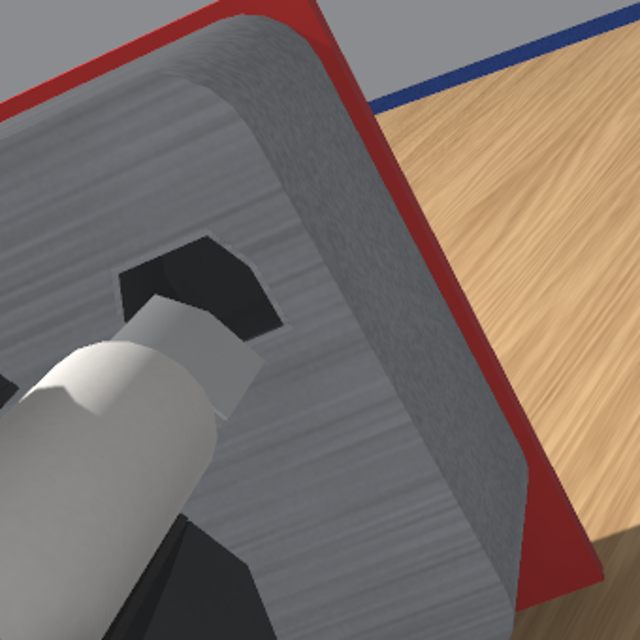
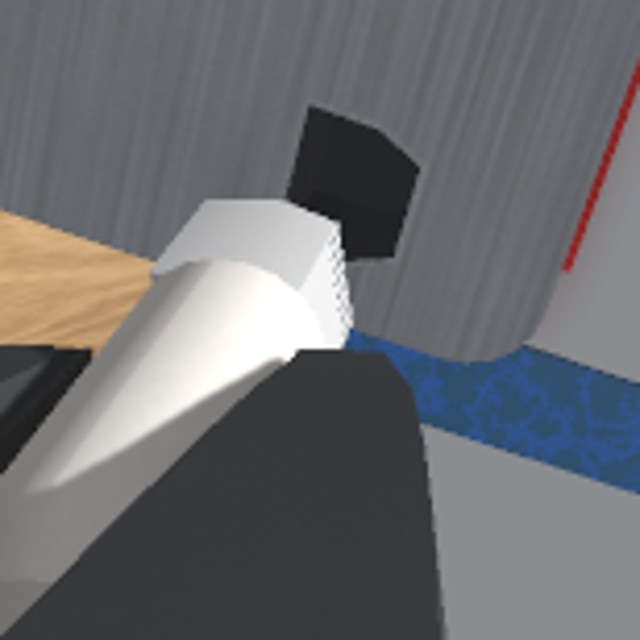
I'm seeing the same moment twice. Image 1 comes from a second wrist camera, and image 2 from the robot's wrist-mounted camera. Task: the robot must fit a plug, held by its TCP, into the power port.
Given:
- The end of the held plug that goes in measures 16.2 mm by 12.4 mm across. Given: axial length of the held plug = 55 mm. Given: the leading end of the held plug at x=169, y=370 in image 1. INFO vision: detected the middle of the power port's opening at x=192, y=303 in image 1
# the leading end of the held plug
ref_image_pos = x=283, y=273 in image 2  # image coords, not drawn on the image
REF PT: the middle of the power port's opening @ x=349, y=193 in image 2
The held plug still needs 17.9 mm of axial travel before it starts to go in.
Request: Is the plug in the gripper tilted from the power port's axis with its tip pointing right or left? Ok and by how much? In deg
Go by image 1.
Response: 1 degree left

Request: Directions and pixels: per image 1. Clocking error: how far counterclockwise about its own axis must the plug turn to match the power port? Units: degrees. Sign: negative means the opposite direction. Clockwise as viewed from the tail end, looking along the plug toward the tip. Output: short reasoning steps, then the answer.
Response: Across its tip, its midline runs from x=121, y=330 to x=216, y=409
Matched to the power port, that would run from x=138, y=318 to x=199, y=420
So it's rolled about 21° counterclockwise
Answer: -21

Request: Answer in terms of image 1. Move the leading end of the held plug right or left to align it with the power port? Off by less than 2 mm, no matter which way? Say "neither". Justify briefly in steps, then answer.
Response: Tip at x=169, y=370, power port at x=192, y=303
Gap along the axis ≈ 17.9 mm
Pushed straight in, it lands at x=215, y=306
Its miss has a component of 22.4 px right
Scale that way ≈ 8.57 px/mm
Offset = 22.4 / 8.57 = 2.6 mm
Answer: Left

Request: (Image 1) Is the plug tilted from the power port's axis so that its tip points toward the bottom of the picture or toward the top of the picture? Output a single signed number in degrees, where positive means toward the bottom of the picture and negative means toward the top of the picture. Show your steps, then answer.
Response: Tip at x=169, y=370
30 mm back along its center line: x=62, y=503
If it were straight, that would be at x=61, y=521
The difference has a component of 17.3 px toward the top of the picture
At about 10.59 px/mm, that's 17.3 / 10.59 = 1.6 mm
Its tail end leans asin(1.6 / 30) = 3° that way, so its tip points toward the bottom of the picture
Answer: 3
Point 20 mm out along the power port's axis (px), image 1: x=137, y=376
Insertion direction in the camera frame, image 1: [0.00, -0.45, 0.89]
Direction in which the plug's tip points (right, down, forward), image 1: [-0.01, -0.40, 0.92]
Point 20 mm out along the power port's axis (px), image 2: x=295, y=266
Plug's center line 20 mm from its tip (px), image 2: x=220, y=377
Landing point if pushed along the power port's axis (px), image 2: x=333, y=207
